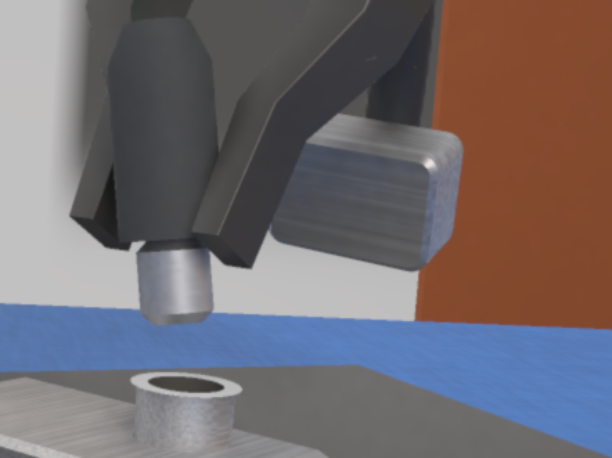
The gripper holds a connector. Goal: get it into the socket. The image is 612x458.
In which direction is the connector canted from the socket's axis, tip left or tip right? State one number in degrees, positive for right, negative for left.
8
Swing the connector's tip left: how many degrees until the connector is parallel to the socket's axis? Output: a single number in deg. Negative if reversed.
8
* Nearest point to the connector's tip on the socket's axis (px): [190, 327]
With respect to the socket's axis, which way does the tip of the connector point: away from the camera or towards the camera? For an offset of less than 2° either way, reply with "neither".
Towards
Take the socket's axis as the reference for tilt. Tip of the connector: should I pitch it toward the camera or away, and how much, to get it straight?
Away, 6°
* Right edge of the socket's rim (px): [224, 387]
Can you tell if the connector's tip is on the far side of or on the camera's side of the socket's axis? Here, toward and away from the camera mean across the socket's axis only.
Far side
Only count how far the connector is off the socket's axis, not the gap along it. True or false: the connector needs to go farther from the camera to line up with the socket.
False
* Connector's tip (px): [177, 322]
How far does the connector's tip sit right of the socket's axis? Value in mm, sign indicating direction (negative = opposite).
-2.0
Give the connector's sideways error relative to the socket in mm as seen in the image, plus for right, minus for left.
-2.0 mm
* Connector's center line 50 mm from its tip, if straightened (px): [199, 20]
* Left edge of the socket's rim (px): [147, 381]
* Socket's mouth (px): [186, 384]
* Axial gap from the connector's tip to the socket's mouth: 9.6 mm
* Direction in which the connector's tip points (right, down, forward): [0.07, 1.00, -0.01]
